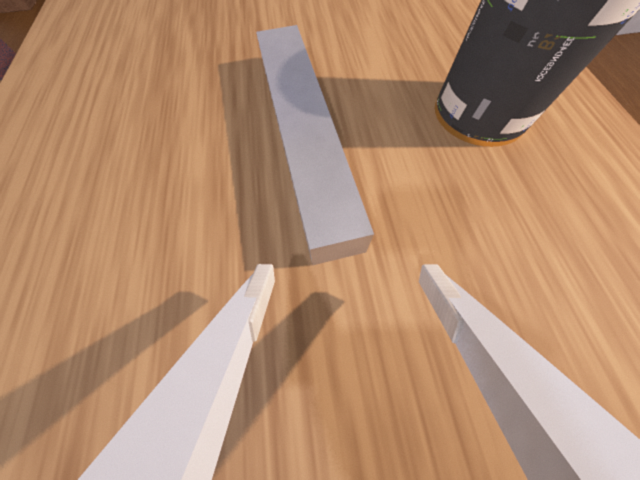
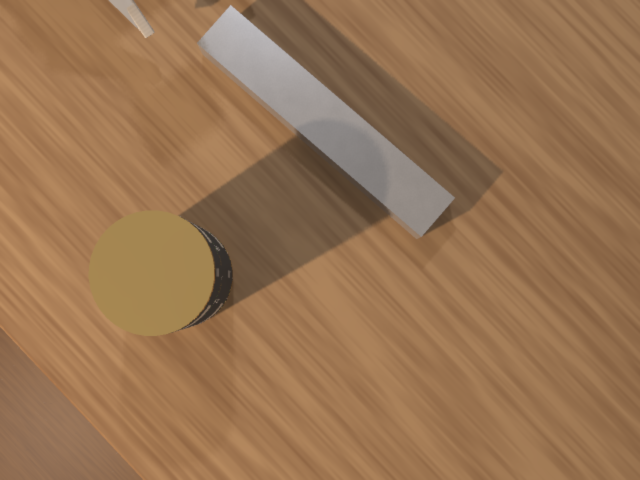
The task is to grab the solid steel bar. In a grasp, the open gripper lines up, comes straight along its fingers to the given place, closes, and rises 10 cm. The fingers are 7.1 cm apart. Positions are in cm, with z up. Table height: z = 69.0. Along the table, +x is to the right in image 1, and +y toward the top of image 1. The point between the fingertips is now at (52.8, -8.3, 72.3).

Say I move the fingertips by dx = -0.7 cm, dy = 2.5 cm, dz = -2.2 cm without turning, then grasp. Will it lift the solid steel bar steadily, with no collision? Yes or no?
No
